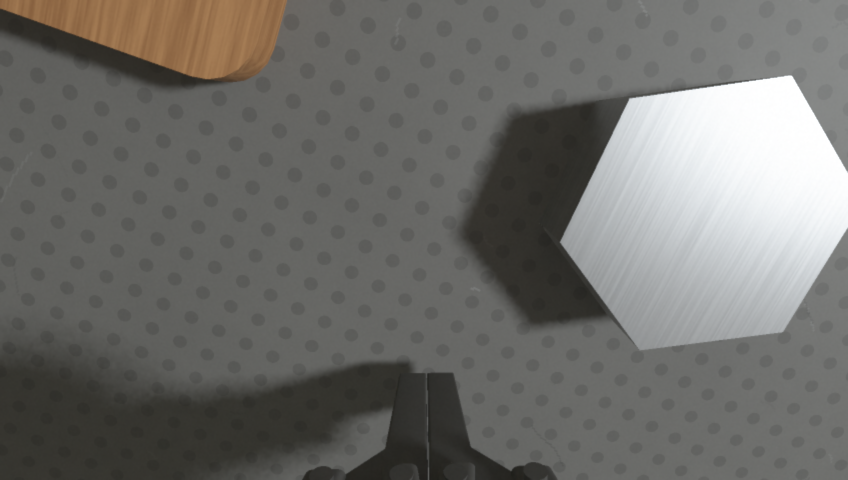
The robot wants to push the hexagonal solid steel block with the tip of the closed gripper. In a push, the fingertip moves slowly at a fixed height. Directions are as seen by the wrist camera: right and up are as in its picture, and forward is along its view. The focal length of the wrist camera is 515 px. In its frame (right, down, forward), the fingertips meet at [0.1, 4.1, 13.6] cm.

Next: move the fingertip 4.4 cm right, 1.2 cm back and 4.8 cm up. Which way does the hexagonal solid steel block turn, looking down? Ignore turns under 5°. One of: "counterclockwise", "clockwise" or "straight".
clockwise
